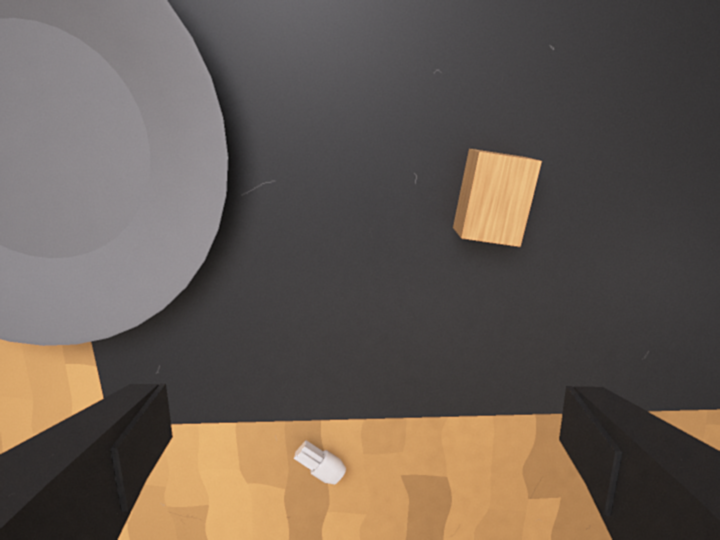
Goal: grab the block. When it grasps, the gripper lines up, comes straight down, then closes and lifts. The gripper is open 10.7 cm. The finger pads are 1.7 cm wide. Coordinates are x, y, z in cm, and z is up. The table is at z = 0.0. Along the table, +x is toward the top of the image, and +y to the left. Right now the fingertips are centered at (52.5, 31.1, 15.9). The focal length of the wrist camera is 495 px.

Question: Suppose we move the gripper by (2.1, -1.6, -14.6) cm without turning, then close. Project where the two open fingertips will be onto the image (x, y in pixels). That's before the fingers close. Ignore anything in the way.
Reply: (296, 224) and (494, 225)

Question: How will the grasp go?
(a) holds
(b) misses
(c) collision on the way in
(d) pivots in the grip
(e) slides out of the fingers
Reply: c

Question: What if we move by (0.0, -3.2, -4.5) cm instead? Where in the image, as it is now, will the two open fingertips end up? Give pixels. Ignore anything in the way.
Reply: (304, 340) and (603, 341)

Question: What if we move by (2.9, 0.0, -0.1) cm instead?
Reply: (158, 309) and (574, 310)
